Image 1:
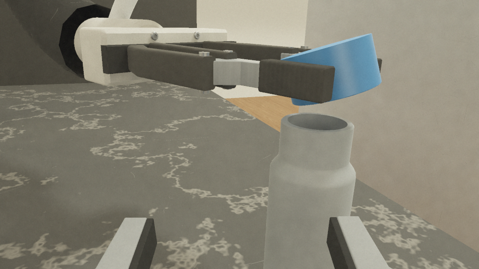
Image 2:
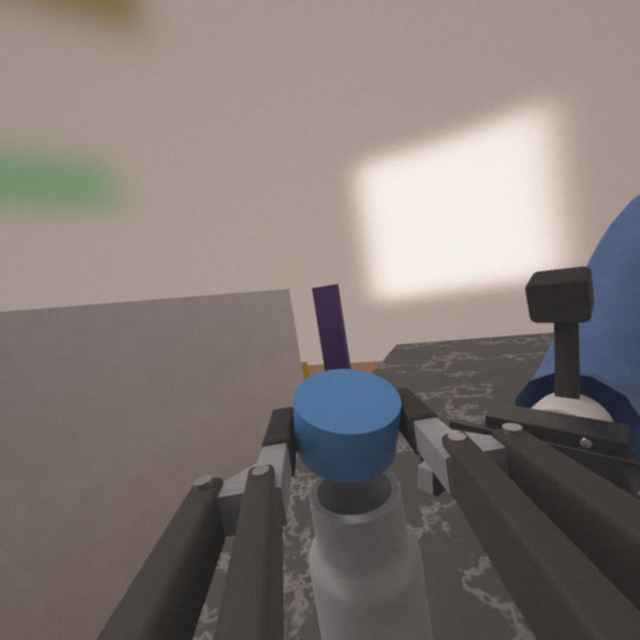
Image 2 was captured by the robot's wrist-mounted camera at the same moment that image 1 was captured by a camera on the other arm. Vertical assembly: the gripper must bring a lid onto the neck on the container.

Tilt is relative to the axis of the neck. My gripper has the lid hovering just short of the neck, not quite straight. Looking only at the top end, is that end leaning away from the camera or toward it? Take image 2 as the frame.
Toward the camera.
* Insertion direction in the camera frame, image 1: [-0.03, 0.95, 0.31]
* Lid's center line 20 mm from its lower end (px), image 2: [346, 398]
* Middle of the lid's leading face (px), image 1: [335, 92]
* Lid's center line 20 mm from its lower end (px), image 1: [325, 49]
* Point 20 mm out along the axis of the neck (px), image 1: [321, 80]
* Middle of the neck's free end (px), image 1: [317, 121]
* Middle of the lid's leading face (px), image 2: [345, 440]
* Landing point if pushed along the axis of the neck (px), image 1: [331, 124]
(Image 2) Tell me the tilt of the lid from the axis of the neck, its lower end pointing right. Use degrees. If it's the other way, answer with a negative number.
-8
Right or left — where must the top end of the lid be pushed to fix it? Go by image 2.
It must be pushed to the left.
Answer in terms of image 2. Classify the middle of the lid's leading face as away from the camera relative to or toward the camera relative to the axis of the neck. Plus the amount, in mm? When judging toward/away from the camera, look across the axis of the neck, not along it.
Away, 8 mm
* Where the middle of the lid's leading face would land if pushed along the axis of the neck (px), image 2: [351, 476]
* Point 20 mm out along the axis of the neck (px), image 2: [346, 437]
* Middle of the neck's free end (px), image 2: [353, 488]
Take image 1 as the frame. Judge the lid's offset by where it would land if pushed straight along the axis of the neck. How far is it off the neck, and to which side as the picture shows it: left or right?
7 mm to the right
